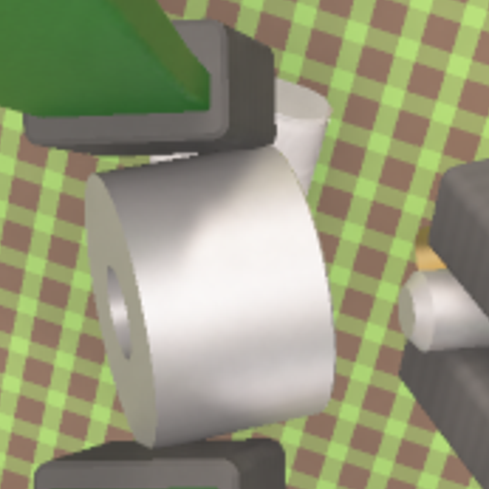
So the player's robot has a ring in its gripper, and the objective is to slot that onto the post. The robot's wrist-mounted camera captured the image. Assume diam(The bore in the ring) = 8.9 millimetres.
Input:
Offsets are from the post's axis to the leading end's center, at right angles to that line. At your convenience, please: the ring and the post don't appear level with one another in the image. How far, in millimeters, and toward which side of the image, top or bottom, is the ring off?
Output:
Toward the top, 4 mm

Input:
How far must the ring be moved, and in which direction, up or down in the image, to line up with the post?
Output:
4 mm down

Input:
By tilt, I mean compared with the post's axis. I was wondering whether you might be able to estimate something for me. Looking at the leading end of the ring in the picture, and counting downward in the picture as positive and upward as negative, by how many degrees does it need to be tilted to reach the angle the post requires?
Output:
+7°

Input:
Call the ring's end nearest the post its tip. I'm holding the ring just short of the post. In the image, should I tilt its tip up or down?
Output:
Down
